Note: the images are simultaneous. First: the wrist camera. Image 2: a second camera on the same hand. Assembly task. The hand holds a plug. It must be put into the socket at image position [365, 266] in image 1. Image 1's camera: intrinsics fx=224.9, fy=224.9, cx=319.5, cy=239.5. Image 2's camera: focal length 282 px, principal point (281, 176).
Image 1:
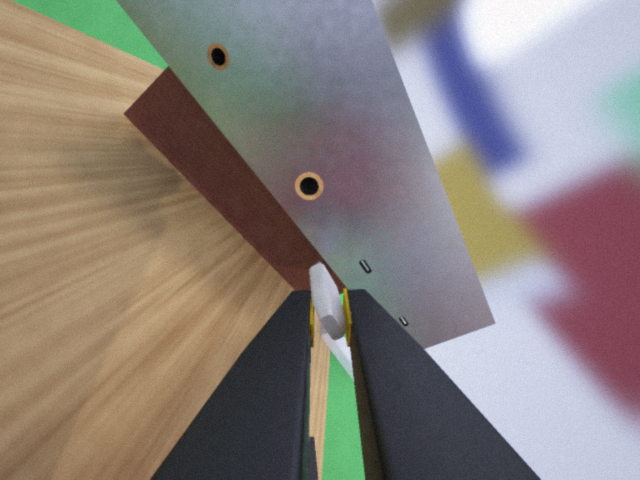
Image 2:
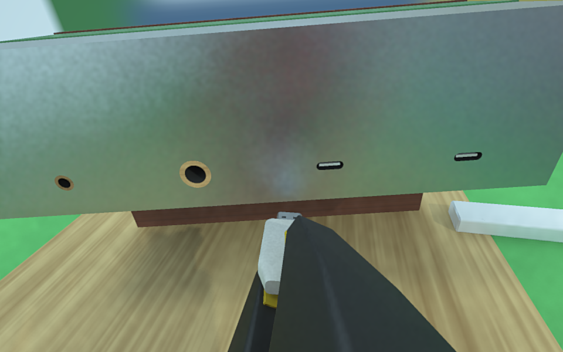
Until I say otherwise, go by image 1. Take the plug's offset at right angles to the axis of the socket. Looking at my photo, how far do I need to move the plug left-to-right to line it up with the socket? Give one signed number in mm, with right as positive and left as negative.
+19 mm

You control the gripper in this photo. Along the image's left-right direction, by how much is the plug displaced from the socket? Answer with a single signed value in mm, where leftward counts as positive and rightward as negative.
+19 mm

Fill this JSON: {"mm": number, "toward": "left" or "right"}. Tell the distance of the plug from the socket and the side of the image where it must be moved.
{"mm": 19, "toward": "right"}

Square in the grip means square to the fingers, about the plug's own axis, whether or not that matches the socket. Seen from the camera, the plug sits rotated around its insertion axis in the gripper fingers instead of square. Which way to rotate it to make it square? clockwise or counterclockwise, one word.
clockwise

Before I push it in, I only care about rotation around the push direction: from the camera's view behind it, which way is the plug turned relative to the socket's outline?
Clockwise

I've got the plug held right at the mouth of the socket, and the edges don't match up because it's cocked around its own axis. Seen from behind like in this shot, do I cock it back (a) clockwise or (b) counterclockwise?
b

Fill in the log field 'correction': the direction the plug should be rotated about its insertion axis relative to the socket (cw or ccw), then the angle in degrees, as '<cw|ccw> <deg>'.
ccw 7

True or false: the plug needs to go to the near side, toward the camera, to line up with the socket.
False

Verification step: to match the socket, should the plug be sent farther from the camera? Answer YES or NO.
YES

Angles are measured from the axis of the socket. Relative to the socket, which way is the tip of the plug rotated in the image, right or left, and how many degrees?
Left, 6 degrees

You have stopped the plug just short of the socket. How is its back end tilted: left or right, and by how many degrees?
Right, 6°

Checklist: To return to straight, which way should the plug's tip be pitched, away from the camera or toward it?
The tip should be pitched 5° toward the camera.

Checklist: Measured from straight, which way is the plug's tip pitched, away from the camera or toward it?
The tip is pitched 5° away from the camera.

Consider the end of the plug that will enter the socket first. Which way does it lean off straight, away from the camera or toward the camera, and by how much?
Away from the camera, 5°
